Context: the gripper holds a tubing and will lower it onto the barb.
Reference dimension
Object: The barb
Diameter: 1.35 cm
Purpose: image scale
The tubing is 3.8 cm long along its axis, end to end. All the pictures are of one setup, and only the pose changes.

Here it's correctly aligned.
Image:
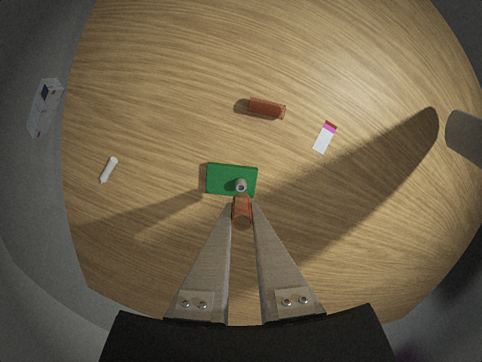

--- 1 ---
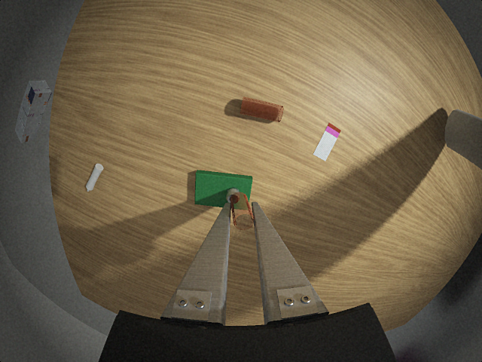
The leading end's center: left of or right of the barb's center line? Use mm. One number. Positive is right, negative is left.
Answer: 5.7
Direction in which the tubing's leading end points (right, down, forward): [-0.12, -0.36, 0.92]

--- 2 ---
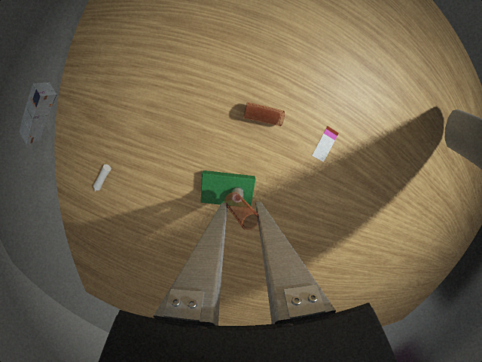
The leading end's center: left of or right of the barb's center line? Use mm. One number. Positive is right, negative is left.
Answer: -4.8
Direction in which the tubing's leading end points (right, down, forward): [-0.42, -0.38, 0.82]

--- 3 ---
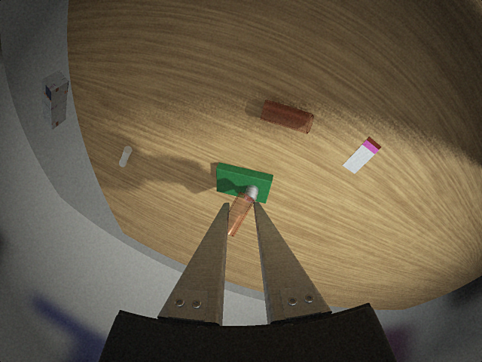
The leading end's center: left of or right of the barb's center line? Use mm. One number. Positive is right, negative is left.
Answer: -3.1
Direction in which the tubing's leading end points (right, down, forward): [0.50, -0.84, 0.20]

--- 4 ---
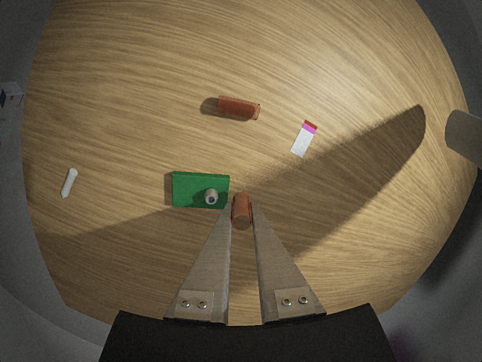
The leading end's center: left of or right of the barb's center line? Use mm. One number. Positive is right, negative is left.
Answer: 28.4
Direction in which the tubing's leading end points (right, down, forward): [-0.01, -0.40, 0.92]

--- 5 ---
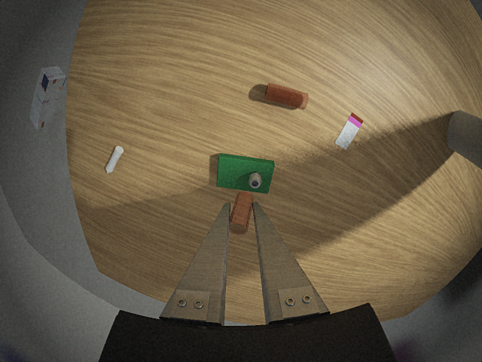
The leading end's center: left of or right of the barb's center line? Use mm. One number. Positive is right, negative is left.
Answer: -8.8
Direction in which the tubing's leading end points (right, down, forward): [0.18, -0.60, 0.78]

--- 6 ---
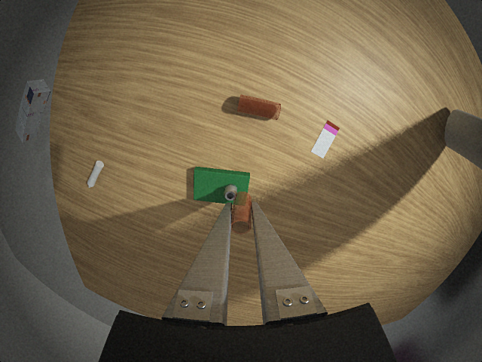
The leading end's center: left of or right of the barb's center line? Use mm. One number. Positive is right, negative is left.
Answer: 11.9
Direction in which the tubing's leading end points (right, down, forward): [0.05, -0.54, 0.84]

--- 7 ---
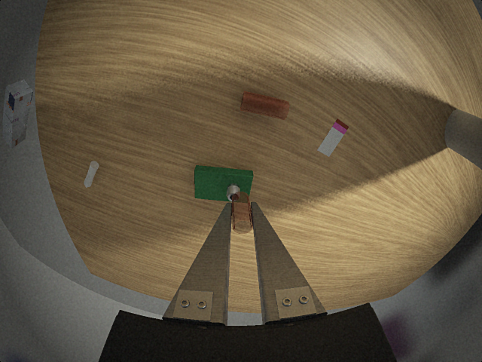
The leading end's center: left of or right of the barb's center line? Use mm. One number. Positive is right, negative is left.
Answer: 6.9
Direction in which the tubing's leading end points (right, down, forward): [-0.05, -0.53, 0.85]
